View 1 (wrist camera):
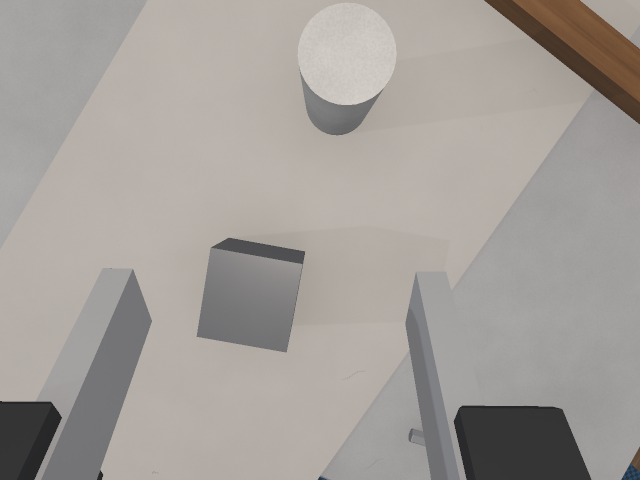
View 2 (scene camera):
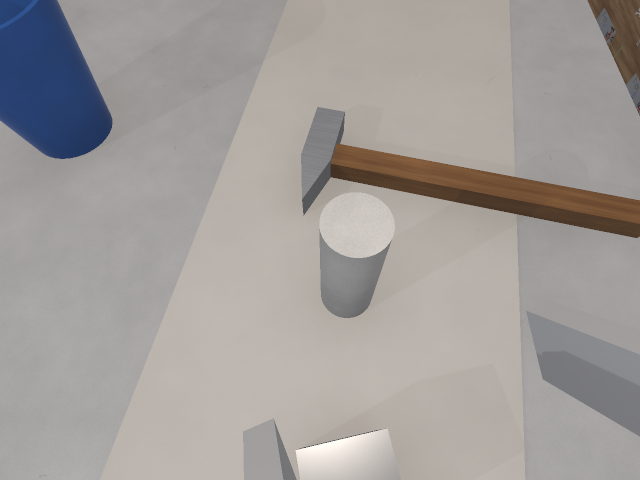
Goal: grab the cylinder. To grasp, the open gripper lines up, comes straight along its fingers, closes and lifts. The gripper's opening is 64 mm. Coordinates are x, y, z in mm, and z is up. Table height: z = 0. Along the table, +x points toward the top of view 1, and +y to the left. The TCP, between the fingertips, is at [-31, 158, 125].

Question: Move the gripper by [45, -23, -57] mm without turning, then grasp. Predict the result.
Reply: A finger catches its edge, and pushes it aside.

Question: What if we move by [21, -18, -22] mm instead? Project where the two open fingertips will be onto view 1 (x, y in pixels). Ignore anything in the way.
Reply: [235, 202] and [459, 204]
